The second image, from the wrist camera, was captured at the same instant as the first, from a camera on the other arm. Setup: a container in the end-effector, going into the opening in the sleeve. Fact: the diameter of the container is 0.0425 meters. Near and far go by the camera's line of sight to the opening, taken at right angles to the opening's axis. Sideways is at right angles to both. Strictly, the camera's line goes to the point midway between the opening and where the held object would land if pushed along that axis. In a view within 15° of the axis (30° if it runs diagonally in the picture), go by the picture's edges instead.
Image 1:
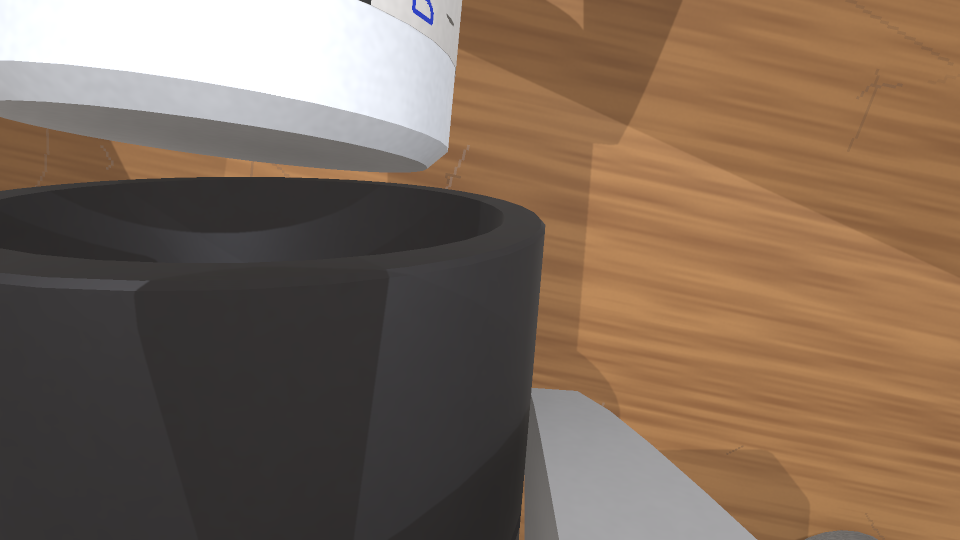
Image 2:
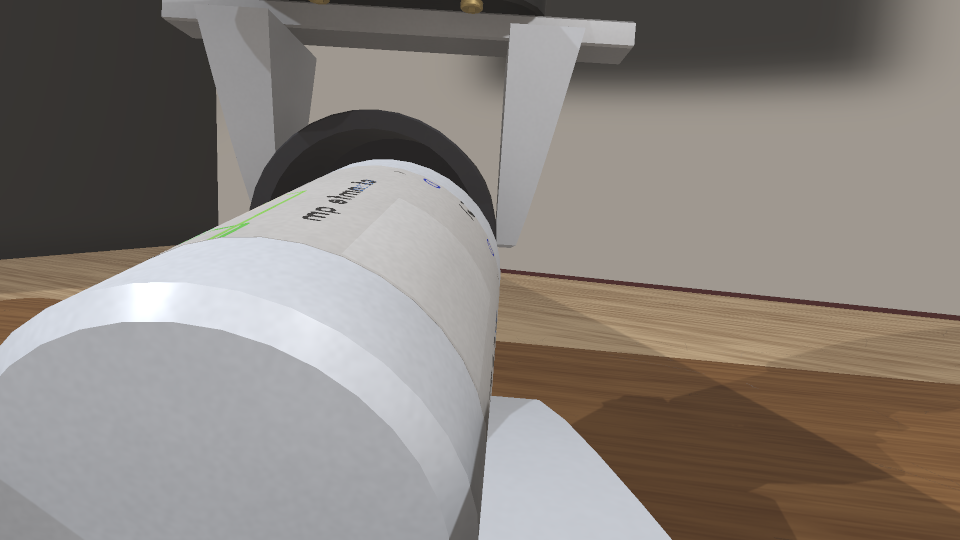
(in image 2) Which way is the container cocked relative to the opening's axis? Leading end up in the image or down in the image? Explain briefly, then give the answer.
Leading end at [393, 266]
50 mm back along its center line: [288, 422]
If it were straight, that would be at [304, 349]
The difference has a component of 75.8 px down in the image
At about 9.1 px/mm, that's 75.8 / 9.1 = 8.3 mm
Its back end leans asin(8.3 / 50) = 10° that way, so its leading end points up in the image
So: up
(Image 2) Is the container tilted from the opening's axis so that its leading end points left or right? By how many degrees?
right, 3°
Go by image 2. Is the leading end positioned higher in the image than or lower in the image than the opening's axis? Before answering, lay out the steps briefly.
Leading end at [393, 266], opening at [371, 238]
Gap along the axis ≈ 4.8 mm
Pushed straight in, it lands at [397, 262]
Its miss has a component of 23.9 px down in the image
Scale that way ≈ 4.81 px/mm
Offset = 23.9 / 4.81 = 5.0 mm
So: lower
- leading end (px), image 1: [238, 147]
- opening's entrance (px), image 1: [274, 204]
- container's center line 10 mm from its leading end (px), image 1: [244, 46]
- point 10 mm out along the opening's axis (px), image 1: [269, 93]
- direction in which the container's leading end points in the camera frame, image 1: [-0.10, 0.99, 0.08]
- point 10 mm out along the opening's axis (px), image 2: [359, 244]
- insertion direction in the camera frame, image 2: [0.02, -0.16, 0.99]
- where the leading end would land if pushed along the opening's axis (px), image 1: [241, 195]
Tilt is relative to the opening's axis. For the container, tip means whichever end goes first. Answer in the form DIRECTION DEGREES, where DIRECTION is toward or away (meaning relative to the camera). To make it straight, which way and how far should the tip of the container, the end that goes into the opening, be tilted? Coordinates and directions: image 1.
away 8
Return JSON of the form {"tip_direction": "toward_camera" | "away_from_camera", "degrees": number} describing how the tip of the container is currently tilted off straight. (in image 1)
{"tip_direction": "toward_camera", "degrees": 8}
